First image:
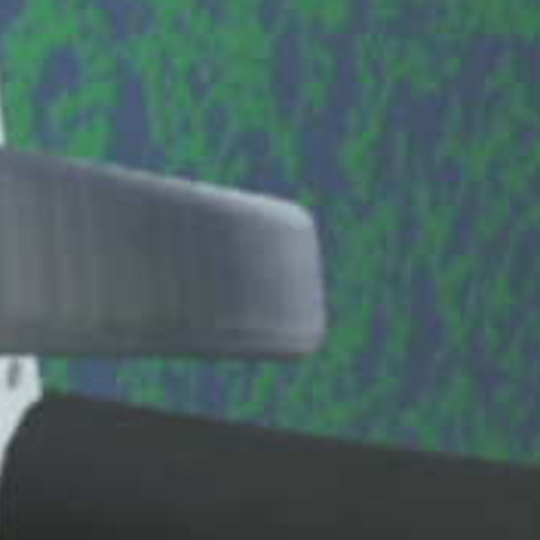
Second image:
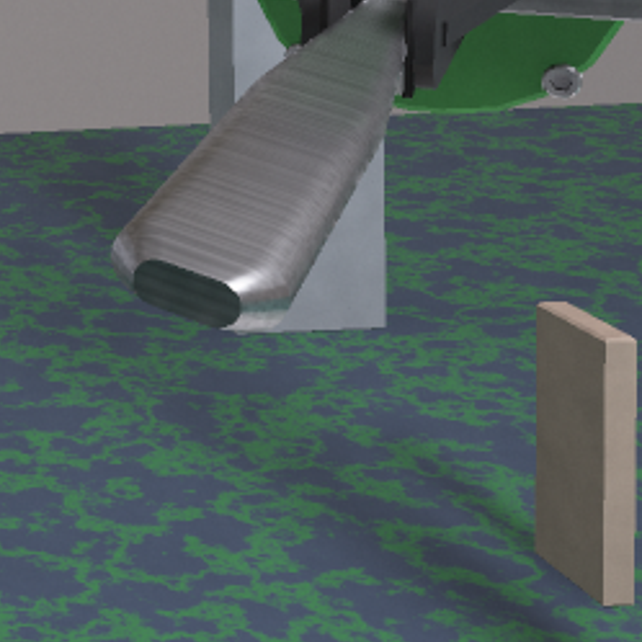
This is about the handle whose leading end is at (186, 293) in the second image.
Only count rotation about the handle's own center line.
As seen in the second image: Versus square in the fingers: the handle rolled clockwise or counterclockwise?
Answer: clockwise
